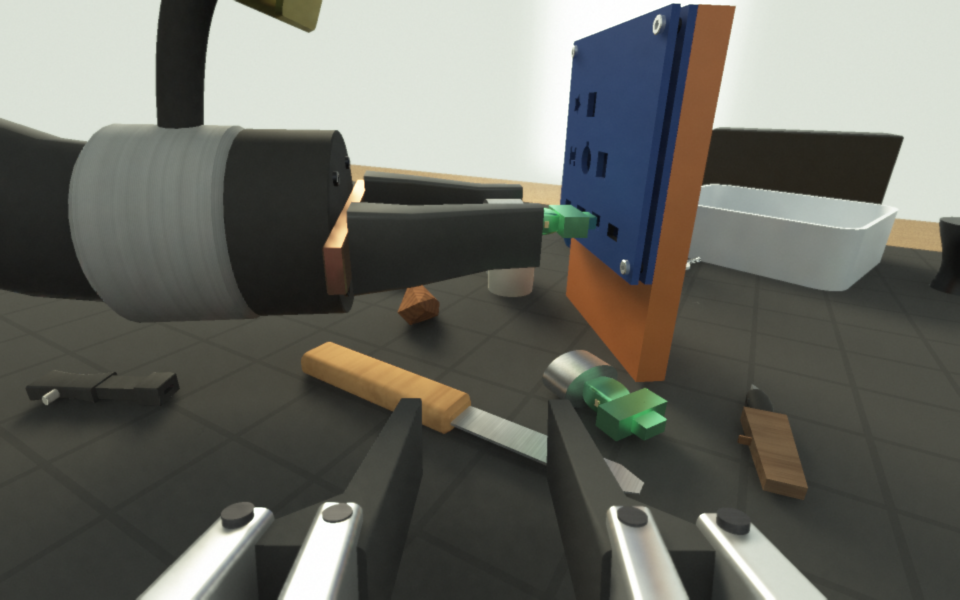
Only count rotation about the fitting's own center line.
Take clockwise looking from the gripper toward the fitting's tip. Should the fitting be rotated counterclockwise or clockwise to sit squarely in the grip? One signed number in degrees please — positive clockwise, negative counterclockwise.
2.6
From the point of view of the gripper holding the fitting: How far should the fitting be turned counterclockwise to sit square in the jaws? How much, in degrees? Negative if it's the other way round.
-2.6
